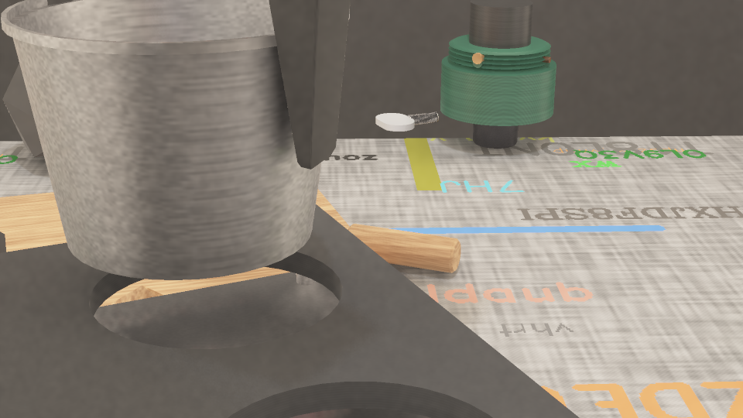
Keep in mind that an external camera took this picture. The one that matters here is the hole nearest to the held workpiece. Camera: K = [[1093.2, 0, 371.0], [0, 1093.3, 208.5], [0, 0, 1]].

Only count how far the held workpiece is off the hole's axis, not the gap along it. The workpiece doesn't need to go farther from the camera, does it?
No, it doesn't.
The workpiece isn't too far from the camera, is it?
Yes, it is.
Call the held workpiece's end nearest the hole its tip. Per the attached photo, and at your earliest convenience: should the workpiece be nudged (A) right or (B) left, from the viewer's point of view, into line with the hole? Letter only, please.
A
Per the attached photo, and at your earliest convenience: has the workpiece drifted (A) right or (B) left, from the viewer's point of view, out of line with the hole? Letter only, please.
B
